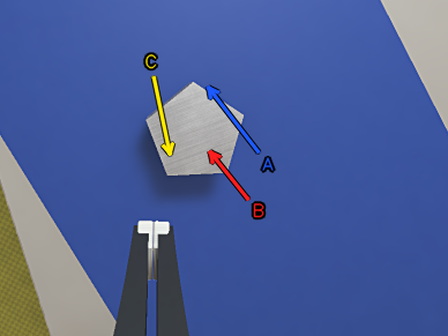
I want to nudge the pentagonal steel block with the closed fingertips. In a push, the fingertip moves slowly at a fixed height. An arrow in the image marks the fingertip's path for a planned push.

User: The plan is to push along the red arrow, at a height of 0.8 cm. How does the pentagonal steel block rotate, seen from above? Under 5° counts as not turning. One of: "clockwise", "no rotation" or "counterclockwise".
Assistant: no rotation
